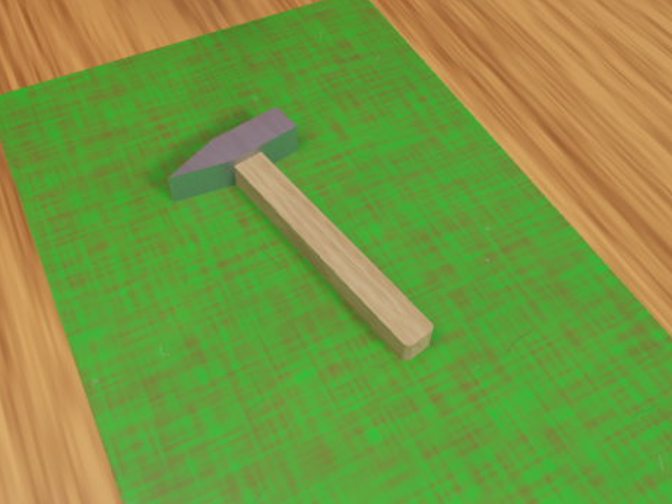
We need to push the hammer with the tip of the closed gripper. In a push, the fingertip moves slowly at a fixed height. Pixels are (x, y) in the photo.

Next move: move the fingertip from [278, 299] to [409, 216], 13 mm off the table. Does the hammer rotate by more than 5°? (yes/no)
yes
